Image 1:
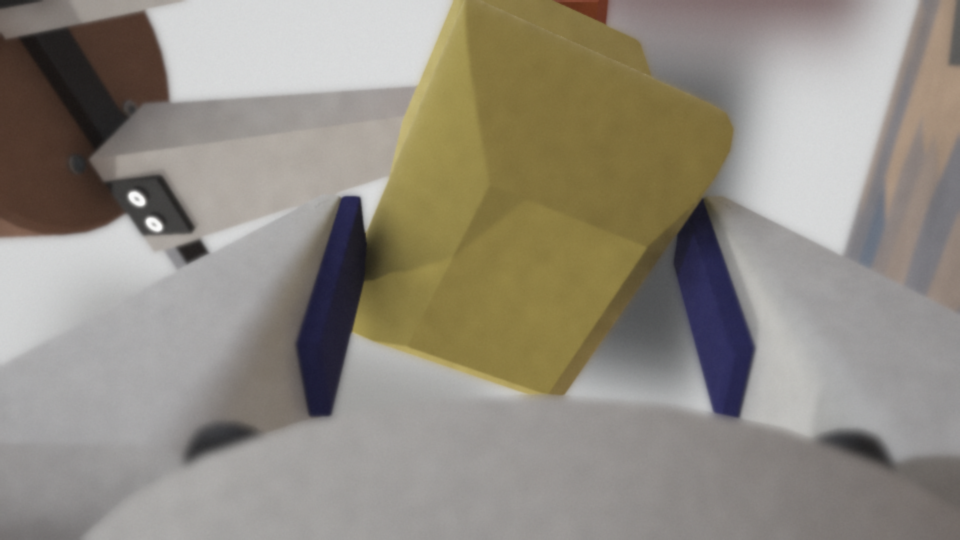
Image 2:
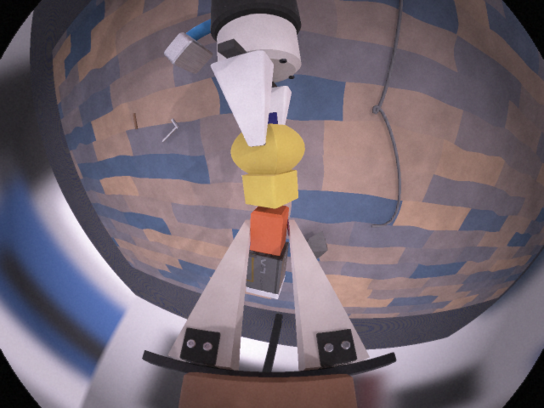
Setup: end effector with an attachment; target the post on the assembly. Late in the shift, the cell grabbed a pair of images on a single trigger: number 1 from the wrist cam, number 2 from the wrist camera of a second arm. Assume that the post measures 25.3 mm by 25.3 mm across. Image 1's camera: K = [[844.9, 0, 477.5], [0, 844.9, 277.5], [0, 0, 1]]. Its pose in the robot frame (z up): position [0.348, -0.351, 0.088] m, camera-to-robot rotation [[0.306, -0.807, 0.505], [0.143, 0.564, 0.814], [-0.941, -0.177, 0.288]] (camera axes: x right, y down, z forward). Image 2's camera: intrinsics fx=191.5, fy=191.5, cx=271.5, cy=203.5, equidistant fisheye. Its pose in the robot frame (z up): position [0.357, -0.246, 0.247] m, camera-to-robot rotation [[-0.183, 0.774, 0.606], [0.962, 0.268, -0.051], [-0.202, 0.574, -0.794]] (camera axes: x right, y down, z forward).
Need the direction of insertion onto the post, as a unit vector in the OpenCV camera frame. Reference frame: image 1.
[0.04, -0.71, 0.70]

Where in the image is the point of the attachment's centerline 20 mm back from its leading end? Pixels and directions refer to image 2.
(269, 175)

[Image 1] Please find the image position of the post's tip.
(529, 60)

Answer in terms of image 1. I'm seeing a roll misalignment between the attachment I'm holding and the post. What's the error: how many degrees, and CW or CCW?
24° CW

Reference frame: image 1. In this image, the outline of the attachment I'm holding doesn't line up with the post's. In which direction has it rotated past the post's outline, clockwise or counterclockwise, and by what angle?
Clockwise, 24°.

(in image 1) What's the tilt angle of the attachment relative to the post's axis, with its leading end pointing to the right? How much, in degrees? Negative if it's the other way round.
-1

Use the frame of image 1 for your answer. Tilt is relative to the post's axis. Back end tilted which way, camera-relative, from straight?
Toward the camera.

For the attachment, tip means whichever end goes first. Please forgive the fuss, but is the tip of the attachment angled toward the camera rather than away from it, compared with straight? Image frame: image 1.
No

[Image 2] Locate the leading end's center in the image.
(272, 200)

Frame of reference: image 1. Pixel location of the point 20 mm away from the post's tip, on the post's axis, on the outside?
(530, 130)

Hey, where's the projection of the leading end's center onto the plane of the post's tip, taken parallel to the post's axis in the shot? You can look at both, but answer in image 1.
(518, 65)

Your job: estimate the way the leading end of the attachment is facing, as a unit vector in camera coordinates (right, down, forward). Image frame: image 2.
[0.09, 0.96, 0.28]

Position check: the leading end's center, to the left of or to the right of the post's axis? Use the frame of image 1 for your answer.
Left

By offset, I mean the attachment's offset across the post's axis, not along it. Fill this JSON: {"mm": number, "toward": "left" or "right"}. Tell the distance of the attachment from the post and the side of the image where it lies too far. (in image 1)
{"mm": 2.0, "toward": "left"}

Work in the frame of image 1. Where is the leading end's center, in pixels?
(518, 89)

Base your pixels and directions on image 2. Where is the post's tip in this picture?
(271, 208)

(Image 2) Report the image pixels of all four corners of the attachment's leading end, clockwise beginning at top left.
(244, 203), (269, 194), (299, 197), (275, 209)

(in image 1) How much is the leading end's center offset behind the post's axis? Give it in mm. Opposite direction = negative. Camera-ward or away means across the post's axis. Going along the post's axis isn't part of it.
0.9

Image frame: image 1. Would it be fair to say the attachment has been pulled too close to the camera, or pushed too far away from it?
pushed

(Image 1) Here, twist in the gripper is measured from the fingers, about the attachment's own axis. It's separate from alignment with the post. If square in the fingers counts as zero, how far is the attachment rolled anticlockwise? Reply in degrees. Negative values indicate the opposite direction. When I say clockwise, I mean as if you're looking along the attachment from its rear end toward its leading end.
-24

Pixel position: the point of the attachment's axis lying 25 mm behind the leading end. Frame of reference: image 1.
(519, 161)

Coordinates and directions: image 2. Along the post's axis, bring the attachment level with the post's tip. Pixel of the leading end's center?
(271, 209)
